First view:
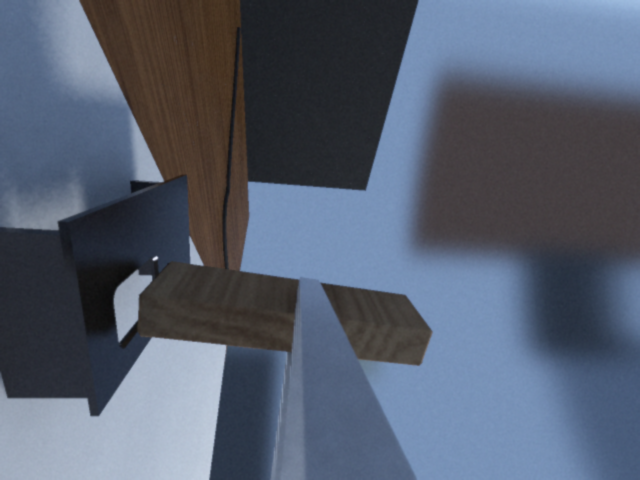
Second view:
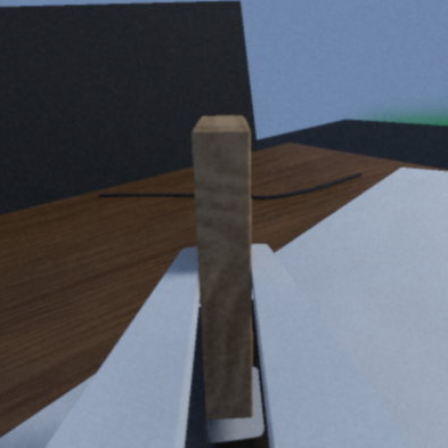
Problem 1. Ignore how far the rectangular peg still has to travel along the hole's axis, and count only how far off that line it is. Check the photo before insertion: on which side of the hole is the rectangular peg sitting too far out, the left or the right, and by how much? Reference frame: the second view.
The left, 1.1 mm
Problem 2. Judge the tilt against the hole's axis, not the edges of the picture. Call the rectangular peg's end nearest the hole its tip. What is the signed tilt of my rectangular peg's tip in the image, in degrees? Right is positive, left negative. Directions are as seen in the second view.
-6°
